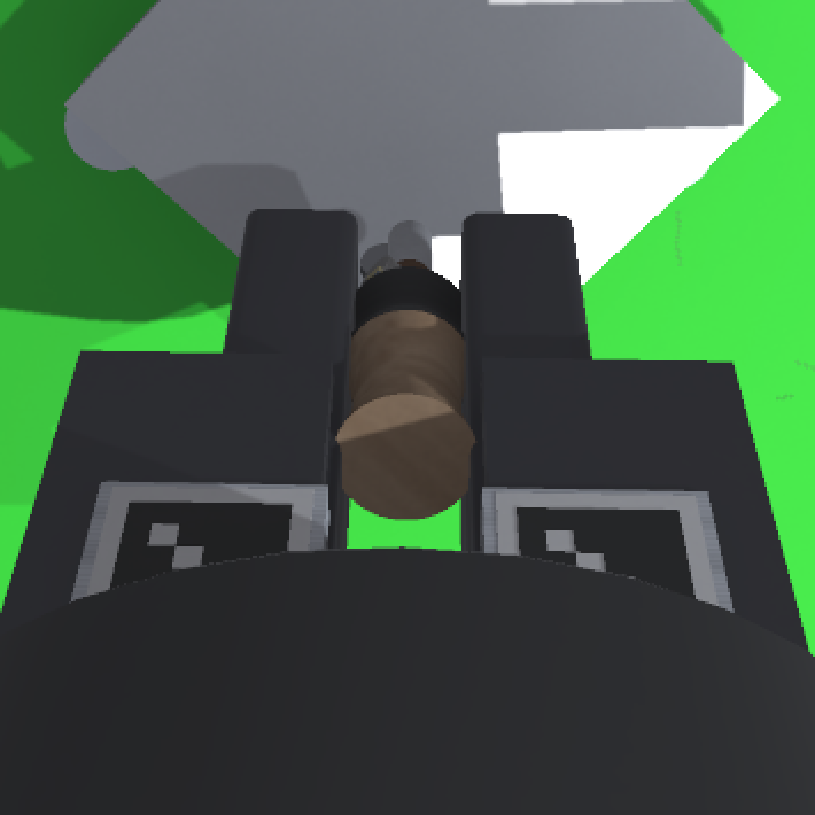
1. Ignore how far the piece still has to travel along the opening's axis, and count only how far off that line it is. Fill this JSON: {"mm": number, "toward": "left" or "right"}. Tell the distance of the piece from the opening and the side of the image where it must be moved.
{"mm": 3.5, "toward": "left"}
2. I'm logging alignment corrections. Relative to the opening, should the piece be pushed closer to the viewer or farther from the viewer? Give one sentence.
It should be pushed farther from the viewer.
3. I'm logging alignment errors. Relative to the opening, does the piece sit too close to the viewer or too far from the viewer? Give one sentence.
It sits too close to the viewer.
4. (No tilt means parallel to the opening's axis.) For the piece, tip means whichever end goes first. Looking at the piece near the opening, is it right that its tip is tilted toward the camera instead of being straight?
Yes
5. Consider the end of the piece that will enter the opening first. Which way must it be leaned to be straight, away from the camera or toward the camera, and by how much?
Away from the camera, 3°
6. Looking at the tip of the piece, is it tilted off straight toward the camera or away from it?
Toward
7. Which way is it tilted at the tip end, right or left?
right
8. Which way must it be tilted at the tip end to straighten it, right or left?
left
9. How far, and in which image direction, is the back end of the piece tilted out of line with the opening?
4° to the left
